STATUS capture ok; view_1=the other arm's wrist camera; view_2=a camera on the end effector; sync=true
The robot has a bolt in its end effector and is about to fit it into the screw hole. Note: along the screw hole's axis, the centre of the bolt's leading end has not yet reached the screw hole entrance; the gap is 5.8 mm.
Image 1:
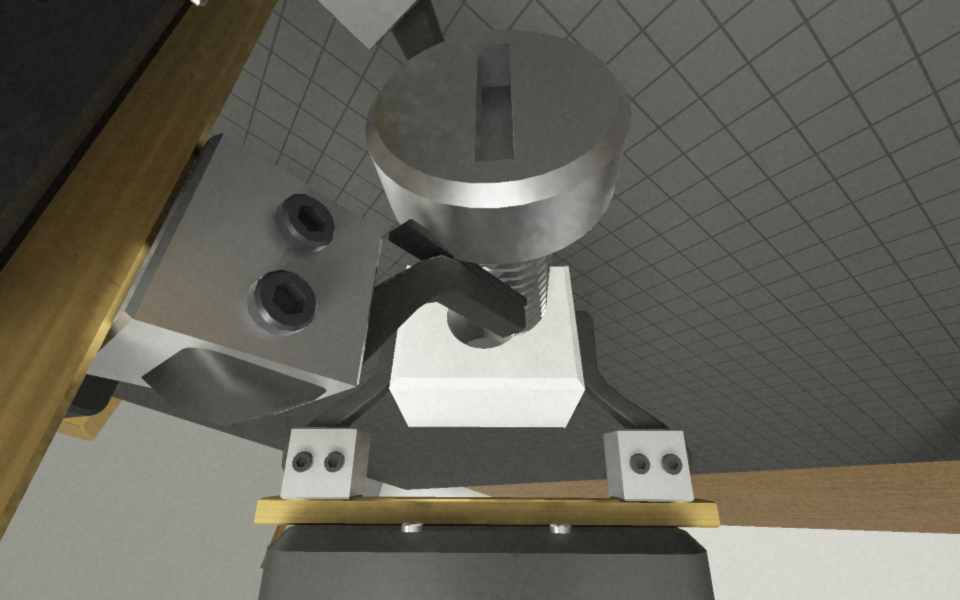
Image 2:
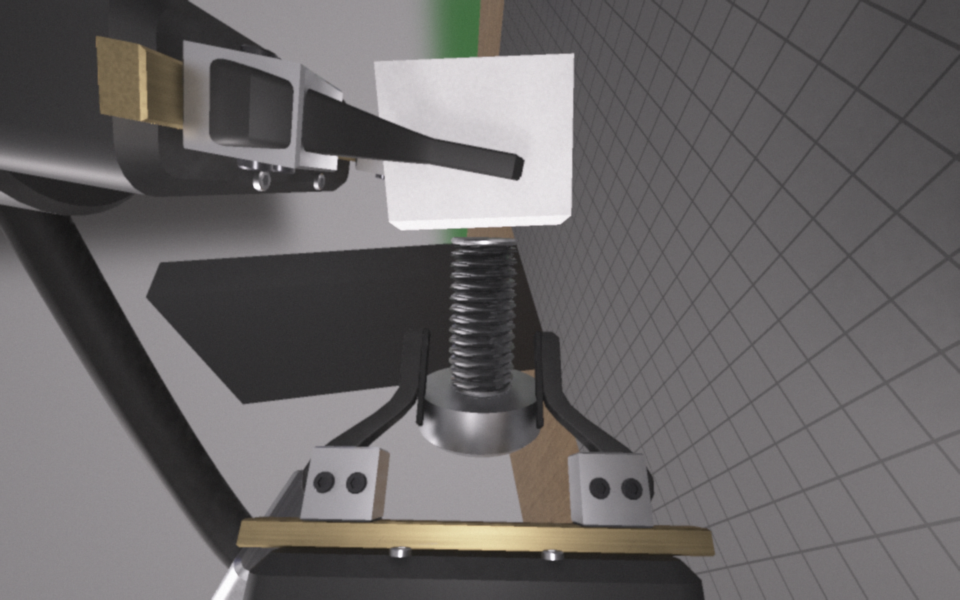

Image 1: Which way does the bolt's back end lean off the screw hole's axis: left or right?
Left

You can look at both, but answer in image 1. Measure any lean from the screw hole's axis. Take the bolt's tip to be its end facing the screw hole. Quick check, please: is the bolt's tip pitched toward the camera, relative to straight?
No

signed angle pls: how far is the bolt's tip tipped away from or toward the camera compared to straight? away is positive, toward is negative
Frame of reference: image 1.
+4°

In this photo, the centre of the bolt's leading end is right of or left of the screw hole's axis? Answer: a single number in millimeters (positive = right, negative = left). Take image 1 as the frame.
7

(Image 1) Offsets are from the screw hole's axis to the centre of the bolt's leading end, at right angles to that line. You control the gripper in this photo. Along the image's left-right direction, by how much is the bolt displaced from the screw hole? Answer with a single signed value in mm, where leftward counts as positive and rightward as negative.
-7 mm

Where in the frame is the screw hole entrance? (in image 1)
x=483, y=315

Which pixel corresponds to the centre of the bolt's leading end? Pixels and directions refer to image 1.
x=509, y=303

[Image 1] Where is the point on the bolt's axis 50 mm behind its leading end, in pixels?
x=497, y=148

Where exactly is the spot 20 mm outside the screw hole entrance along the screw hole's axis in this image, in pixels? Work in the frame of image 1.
x=483, y=270

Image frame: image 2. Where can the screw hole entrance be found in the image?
x=483, y=219

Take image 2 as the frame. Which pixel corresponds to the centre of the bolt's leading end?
x=484, y=238

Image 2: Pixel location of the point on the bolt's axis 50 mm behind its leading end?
x=480, y=400

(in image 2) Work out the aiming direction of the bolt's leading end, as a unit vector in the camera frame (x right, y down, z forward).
[0.03, -0.98, -0.18]

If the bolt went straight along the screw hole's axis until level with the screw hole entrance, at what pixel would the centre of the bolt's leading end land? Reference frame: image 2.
x=483, y=217

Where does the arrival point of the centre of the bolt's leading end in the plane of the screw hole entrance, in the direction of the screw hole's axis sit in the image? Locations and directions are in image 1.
x=508, y=315

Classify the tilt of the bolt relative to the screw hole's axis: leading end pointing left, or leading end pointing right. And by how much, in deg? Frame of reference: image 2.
Right, 4°

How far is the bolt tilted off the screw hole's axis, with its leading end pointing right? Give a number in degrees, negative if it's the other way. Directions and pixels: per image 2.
4
